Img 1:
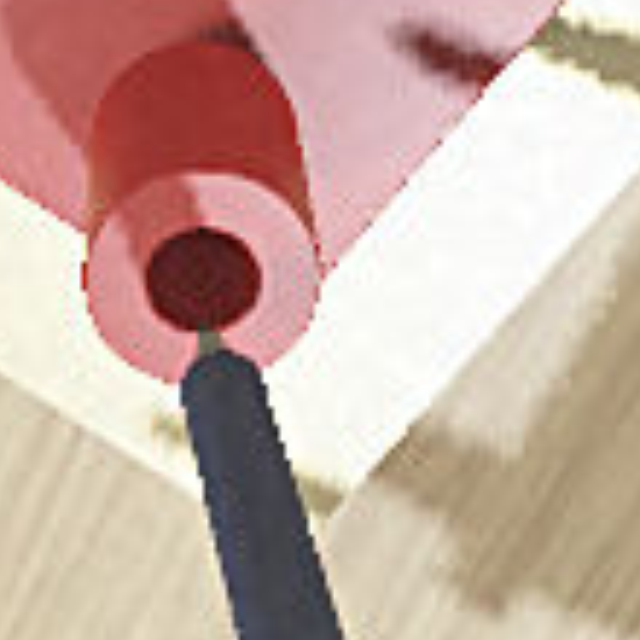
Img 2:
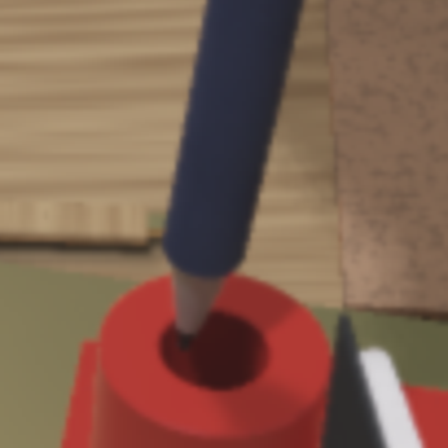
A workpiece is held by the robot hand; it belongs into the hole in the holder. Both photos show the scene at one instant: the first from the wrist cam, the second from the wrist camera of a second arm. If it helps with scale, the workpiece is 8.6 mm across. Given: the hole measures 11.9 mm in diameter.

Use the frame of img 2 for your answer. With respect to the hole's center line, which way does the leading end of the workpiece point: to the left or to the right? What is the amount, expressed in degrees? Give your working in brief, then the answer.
Leading end at (183, 348)
30 mm back along its center line: (224, 147)
If it were straight, that would be at (209, 132)
The difference has a component of 17.4 px to the right
At about 10.47 px/mm, that's 17.4 / 10.47 = 1.7 mm
Its rear end leans asin(1.7 / 30) = 3° that way, so its leading end points to the left
So: 3 degrees left

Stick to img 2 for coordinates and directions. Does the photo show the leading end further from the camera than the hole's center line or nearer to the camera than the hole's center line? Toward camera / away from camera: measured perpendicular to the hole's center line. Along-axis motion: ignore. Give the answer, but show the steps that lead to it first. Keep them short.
Img 2: leading end at (183, 348), hole at (214, 348)
Img 1: leading end at (204, 326), hole at (202, 281)
Let g be the gap along the axis, d the offset away from img 2's camera, and s the offset to the right in img 2
s ≈ -3.3 mm
In img 2 it looks -0.5 mm out along the axis: 0.7 g + 0.71 d + 0.01 s = -0.5
In img 1 it looks 4.8 mm out along the axis: 0.39 g - 0.58 d - 0.71 s = 4.8
Solving: g = 2.2 mm, d = -2.8 mm
So: Nearer

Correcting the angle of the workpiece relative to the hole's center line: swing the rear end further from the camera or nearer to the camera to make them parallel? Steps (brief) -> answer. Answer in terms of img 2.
If it were straight, the workpiece would be seen about 45° from end-on
It's seen about 41° from end-on
Its rear end leans 45 - 41 = 4° nearer to the camera, so its leading end points further from the camera
So: Further

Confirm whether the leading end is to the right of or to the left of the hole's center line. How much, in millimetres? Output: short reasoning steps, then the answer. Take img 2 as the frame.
Leading end at (183, 348), hole at (214, 348)
Gap along the axis ≈ 2.1 mm
Pushed straight in, it lands at (181, 361)
Its miss has a component of 31.3 px to the left
Scale that way ≈ 9.36 px/mm
Offset = 31.3 / 9.36 = 3.3 mm
So: 3.3 mm left

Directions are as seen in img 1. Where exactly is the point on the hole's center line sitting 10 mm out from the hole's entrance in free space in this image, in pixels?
(204, 319)

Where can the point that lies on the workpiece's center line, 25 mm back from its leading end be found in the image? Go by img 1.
(232, 428)

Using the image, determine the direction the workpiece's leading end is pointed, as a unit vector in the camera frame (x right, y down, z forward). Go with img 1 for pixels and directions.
[-0.19, -0.60, 0.78]

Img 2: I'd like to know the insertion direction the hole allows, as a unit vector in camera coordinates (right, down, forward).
[0.00, 0.72, 0.70]

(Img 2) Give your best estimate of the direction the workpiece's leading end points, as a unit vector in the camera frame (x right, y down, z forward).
[-0.04, 0.67, 0.74]

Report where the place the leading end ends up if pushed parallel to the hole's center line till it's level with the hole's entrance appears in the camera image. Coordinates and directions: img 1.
(204, 318)
